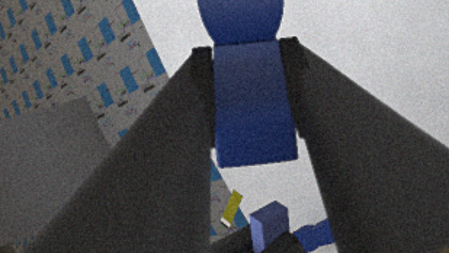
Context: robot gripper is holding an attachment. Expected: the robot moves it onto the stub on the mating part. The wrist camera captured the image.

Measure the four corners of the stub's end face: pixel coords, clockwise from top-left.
(248, 214), (275, 200), (288, 208), (261, 223)

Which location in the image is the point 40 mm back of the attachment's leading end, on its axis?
(242, 17)

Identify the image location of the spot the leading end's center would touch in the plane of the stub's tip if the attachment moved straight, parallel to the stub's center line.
(263, 211)

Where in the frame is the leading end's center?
(256, 153)

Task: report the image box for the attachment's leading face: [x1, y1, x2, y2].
[217, 138, 299, 169]

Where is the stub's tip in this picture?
(268, 211)

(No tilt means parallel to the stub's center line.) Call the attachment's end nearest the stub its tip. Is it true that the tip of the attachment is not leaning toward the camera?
No

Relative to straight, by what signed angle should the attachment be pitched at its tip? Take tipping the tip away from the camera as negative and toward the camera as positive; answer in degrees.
-10°

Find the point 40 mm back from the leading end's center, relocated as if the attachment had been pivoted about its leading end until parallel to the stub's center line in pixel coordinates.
(242, 23)

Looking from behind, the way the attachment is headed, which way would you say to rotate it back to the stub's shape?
Counterclockwise.

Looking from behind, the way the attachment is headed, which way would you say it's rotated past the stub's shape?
Clockwise.

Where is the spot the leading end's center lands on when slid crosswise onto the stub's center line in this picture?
(262, 153)
